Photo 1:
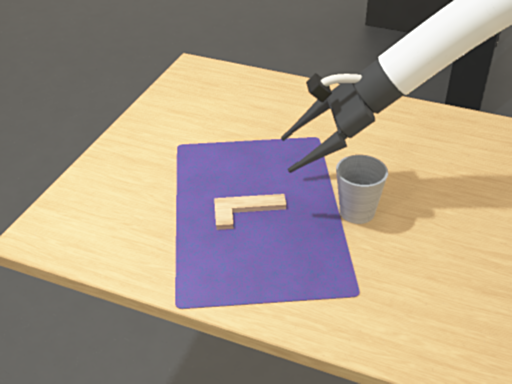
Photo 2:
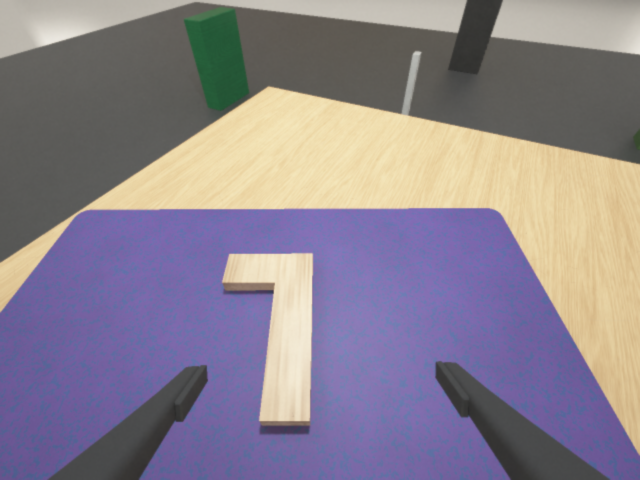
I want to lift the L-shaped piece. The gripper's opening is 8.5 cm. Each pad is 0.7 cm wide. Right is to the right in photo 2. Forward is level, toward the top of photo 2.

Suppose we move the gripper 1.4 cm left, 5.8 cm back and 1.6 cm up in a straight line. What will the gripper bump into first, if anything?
Nothing
